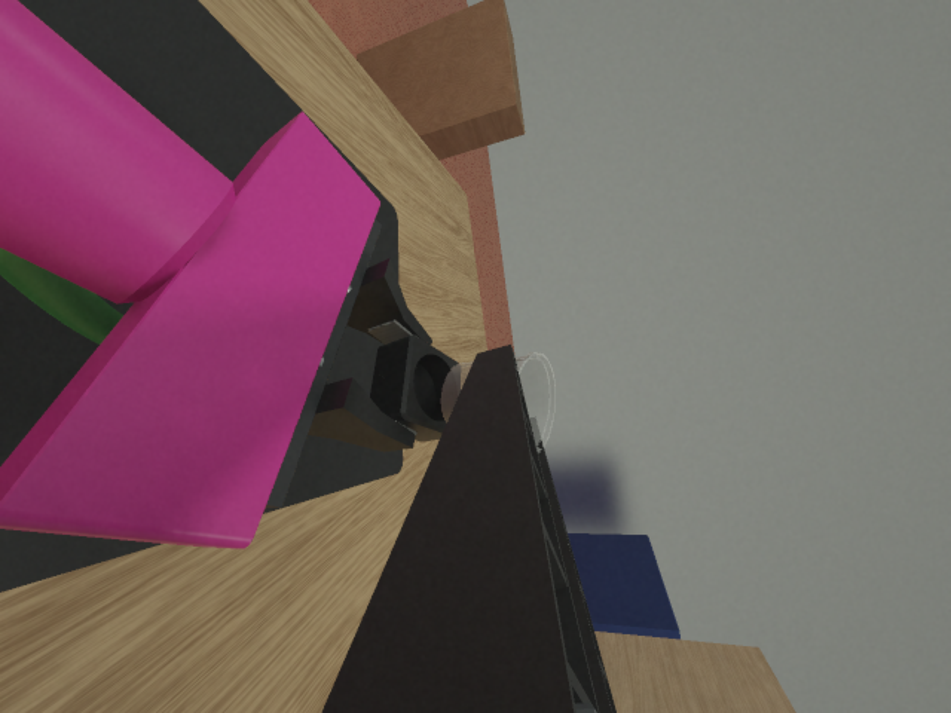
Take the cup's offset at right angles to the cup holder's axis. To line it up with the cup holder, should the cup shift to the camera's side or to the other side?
the other side

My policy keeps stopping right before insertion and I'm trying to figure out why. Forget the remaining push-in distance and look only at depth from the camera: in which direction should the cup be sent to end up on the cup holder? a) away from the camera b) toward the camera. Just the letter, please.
a

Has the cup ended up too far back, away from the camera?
No

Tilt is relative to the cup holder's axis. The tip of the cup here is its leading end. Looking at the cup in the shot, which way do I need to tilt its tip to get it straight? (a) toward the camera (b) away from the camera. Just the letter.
a

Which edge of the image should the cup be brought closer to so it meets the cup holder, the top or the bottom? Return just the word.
top

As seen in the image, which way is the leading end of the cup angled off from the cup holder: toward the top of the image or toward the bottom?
top

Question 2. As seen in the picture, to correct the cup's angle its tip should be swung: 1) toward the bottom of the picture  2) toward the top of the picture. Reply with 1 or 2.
1
